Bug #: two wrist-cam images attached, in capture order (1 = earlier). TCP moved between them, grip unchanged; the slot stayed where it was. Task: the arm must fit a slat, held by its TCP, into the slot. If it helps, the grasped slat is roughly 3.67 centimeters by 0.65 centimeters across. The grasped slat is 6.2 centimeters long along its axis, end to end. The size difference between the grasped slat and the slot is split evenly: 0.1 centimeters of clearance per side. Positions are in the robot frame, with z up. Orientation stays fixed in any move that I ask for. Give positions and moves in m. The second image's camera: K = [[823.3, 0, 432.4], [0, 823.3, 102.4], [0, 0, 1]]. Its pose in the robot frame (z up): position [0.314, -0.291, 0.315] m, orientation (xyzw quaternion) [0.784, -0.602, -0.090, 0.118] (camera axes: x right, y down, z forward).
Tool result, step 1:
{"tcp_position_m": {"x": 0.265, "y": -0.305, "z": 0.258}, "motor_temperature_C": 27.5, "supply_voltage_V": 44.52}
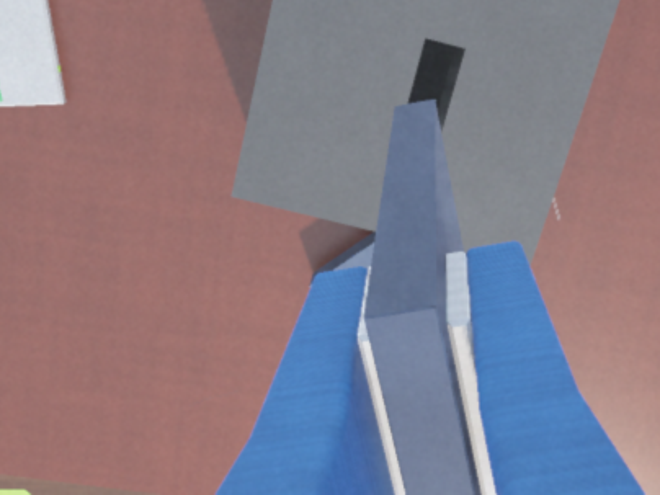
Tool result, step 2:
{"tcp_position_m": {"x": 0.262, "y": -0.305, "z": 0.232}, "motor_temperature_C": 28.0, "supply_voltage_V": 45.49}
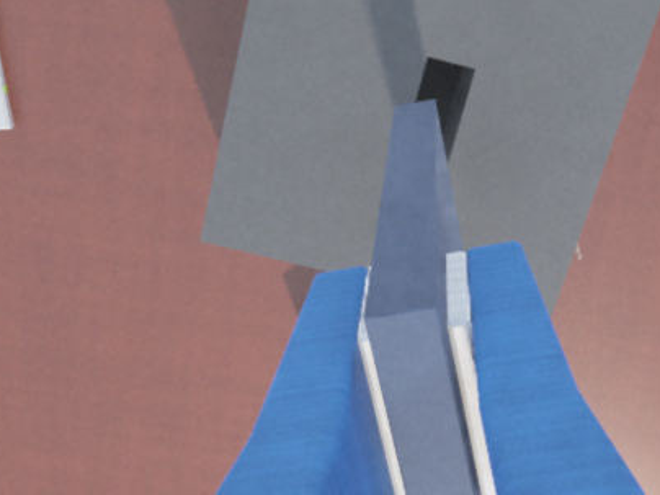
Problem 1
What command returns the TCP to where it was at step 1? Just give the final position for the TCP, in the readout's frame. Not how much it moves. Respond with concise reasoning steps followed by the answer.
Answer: Now at {"x": 0.262, "y": -0.305, "z": 0.232}
Move by {"x": 0.003, "y": 0.000, "z": 0.026}
x: 0.262 + 0.003 = 0.265
y: -0.305 + 0.000 = -0.305
z: 0.232 + 0.026 = 0.258
Answer: {"x": 0.265, "y": -0.305, "z": 0.258}
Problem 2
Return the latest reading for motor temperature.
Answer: 28.0 C
